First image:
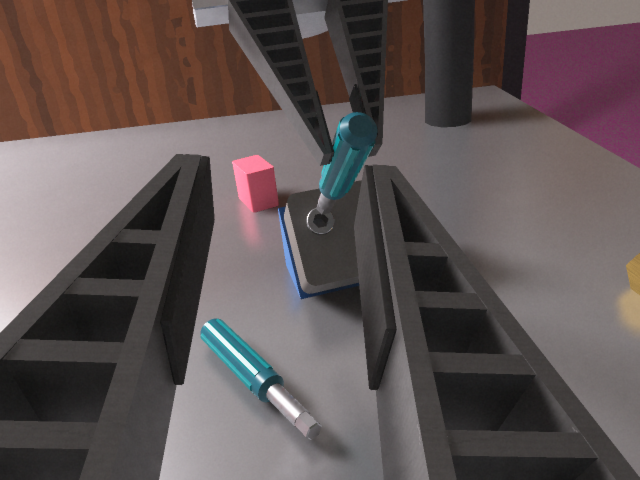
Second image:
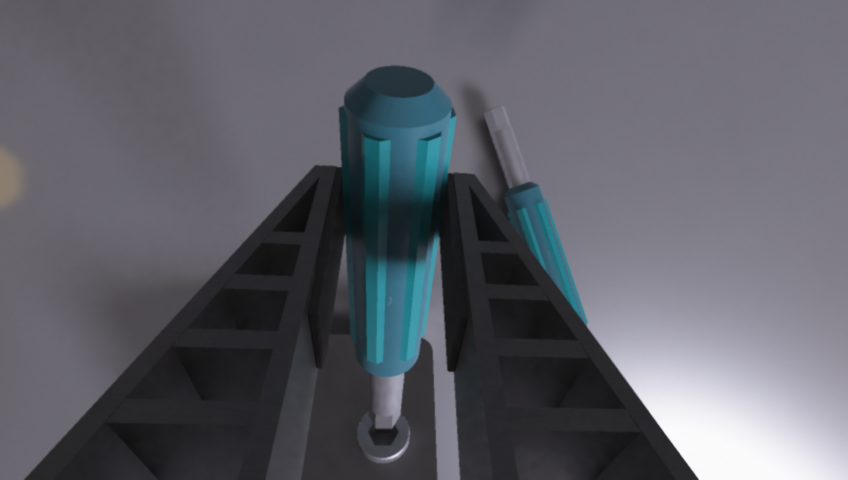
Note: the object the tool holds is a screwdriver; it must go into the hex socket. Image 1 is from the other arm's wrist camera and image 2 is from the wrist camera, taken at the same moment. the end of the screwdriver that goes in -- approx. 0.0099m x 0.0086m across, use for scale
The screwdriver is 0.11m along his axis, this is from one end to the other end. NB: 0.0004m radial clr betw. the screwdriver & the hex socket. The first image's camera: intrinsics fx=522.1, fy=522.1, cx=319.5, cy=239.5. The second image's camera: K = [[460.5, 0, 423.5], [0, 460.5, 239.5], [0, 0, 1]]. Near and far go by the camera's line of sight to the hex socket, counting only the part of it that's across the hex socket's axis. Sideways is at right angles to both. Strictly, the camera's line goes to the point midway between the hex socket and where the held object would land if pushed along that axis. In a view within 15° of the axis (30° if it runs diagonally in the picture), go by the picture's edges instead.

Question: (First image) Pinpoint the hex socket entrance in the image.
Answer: (320, 220)
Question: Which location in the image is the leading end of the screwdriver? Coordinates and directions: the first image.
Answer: (323, 207)
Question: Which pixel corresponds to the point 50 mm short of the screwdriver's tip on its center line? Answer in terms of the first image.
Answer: (336, 178)
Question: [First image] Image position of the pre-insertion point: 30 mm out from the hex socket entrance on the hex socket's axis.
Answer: (327, 205)
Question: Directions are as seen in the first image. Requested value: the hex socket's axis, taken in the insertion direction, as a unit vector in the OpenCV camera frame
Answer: [-0.13, 0.26, 0.96]
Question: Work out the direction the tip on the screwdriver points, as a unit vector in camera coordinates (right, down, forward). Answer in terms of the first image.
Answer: [-0.13, 0.26, 0.96]
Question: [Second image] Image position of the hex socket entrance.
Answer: (383, 431)
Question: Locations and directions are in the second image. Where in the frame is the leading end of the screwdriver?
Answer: (384, 415)
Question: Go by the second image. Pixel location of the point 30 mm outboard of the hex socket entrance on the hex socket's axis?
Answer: (385, 389)
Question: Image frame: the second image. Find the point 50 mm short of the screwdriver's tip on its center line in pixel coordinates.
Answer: (388, 321)
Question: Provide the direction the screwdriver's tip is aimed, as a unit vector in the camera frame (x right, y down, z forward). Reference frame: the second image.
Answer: [-0.08, 0.71, 0.70]
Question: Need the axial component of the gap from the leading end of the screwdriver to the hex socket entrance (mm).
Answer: 18.3 mm
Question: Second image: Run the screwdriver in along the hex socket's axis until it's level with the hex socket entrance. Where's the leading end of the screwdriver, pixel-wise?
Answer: (383, 439)
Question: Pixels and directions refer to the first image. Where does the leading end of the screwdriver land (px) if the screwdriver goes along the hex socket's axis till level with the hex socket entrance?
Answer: (319, 216)
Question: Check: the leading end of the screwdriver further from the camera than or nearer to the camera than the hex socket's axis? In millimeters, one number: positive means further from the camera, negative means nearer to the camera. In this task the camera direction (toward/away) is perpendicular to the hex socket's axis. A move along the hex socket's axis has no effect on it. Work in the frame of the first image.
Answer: 2.2
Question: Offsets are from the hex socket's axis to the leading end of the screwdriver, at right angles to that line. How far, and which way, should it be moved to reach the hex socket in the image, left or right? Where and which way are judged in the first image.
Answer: 1.7 mm right
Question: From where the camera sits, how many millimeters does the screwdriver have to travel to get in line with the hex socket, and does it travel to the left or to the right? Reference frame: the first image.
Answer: 1.7 mm, to the right
